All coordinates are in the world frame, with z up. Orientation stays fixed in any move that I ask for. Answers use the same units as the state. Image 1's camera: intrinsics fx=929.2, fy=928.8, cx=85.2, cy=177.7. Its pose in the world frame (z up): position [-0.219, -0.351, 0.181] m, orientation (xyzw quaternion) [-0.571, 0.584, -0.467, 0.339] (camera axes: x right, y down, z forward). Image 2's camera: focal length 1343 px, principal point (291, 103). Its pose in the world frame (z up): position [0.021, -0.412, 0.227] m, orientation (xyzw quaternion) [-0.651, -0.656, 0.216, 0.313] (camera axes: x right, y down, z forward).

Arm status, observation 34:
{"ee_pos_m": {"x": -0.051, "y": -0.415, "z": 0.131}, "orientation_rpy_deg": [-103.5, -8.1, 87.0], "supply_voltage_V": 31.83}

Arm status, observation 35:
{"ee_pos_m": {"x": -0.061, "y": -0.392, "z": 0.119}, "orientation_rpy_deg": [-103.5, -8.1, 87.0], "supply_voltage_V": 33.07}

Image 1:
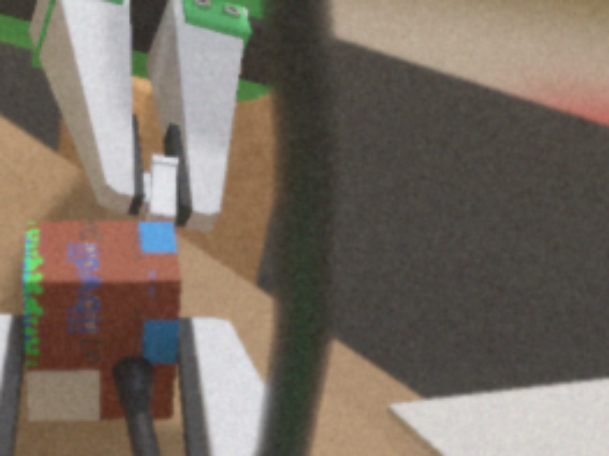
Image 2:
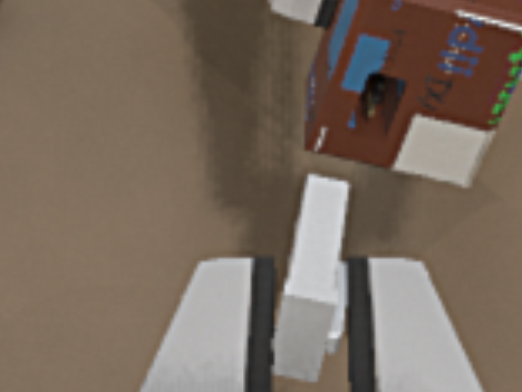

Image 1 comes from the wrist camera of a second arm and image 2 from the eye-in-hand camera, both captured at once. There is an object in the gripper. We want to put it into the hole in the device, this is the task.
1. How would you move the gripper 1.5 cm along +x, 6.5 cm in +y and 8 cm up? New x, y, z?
{"x": -0.046, "y": -0.327, "z": 0.199}

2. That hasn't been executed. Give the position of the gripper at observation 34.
{"x": -0.051, "y": -0.415, "z": 0.131}

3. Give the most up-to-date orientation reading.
[-103.5, -8.1, 87.0]

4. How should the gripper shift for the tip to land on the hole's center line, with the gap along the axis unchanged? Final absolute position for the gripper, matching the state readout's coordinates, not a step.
{"x": -0.060, "y": -0.385, "z": 0.119}
